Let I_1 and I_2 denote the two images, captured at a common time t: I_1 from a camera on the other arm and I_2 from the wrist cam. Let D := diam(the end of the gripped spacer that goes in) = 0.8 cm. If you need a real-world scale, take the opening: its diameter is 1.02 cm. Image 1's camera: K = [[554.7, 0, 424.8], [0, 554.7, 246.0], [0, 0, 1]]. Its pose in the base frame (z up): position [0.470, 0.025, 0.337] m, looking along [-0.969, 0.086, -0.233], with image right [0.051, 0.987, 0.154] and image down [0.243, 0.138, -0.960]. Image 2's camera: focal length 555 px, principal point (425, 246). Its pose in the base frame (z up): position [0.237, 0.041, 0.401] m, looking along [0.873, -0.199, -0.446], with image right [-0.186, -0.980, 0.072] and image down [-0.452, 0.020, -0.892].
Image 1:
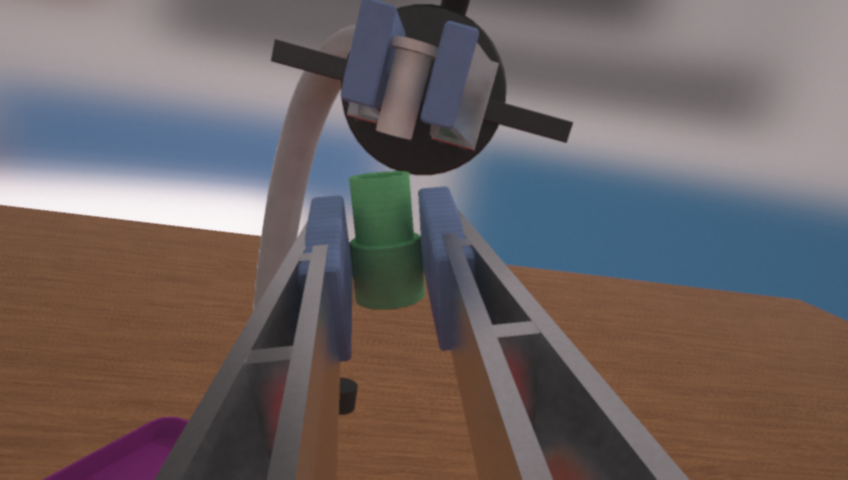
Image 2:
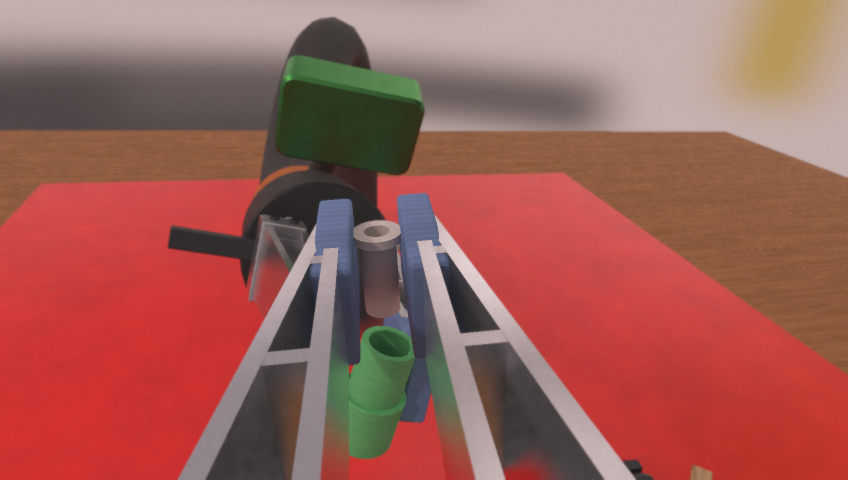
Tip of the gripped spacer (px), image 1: (393, 134)
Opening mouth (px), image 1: (379, 175)
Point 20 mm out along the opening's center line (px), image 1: (370, 83)
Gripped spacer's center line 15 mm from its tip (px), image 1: (410, 66)
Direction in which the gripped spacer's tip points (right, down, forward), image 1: [-0.26, 0.94, 0.22]
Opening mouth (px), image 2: (390, 342)
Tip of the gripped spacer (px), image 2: (383, 308)
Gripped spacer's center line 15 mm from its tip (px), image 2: (378, 250)
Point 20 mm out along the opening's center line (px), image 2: (414, 271)
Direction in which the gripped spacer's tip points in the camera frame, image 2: [0.03, 0.88, 0.47]
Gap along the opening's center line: 0.88 cm
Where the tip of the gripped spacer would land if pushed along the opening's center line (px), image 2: (373, 338)
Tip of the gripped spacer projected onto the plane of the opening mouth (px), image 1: (397, 174)
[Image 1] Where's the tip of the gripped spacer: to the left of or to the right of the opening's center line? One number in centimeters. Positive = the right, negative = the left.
+0.40
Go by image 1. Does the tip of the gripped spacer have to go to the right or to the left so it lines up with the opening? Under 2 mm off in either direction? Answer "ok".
Left
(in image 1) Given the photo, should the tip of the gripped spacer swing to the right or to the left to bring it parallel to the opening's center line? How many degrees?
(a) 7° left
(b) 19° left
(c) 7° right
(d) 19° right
d
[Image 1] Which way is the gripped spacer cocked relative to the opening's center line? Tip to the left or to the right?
Left
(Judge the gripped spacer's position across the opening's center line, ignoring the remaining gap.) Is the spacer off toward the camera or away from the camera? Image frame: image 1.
toward the camera
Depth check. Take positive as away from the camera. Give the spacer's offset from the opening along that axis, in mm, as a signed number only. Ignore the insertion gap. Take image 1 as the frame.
-0.8
